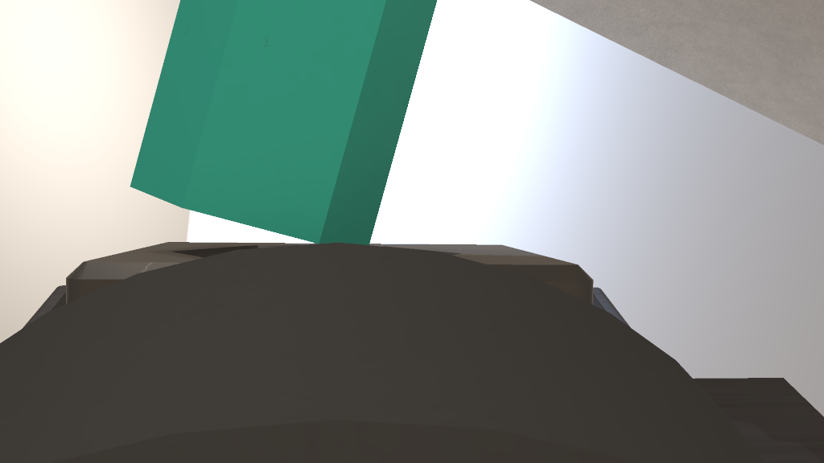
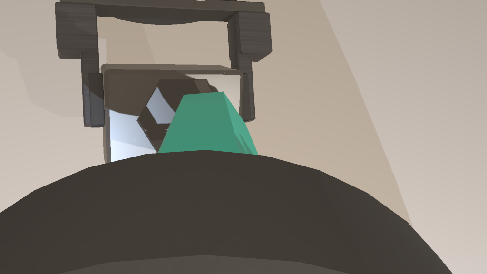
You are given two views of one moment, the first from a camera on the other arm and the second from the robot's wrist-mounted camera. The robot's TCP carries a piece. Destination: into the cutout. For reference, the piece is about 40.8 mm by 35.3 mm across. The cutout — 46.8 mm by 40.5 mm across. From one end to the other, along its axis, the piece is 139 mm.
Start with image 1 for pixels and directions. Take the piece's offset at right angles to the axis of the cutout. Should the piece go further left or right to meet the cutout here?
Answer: right
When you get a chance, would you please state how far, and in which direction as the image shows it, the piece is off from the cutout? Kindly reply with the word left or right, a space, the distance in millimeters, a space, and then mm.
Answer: left 10.9 mm
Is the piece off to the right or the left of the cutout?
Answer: It's off to the left.
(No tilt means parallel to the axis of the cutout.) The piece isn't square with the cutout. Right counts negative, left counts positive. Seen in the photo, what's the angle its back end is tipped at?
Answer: -14.8°
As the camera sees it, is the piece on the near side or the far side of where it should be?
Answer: the far side
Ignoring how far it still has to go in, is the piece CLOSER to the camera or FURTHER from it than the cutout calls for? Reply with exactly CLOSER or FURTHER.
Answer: FURTHER
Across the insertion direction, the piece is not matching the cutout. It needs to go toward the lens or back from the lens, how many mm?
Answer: Toward the lens, 4.1 mm.
